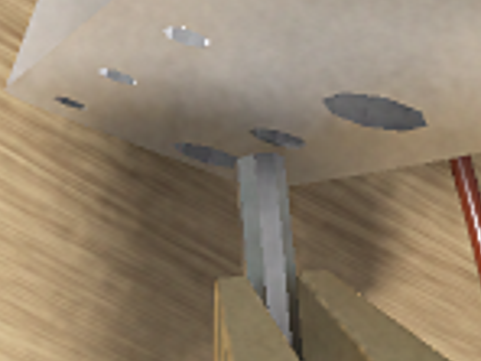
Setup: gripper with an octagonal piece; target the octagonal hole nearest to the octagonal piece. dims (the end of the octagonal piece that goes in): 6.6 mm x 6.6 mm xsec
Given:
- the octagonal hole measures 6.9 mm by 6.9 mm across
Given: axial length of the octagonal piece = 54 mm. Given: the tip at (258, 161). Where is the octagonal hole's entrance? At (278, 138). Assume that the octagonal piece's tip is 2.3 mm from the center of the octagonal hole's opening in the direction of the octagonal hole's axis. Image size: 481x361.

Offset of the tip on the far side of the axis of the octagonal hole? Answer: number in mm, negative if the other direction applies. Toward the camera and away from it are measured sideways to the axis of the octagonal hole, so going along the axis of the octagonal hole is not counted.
5.9
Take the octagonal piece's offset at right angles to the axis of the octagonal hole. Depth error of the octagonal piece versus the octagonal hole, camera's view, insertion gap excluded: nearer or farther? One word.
farther
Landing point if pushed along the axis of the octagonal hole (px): (263, 145)
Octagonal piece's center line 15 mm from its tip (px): (268, 265)
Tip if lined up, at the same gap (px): (273, 154)
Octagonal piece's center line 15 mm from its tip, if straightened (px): (228, 263)
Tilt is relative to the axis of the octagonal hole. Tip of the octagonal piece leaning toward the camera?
No
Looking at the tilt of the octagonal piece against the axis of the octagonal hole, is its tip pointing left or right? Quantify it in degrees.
Left, 21 degrees
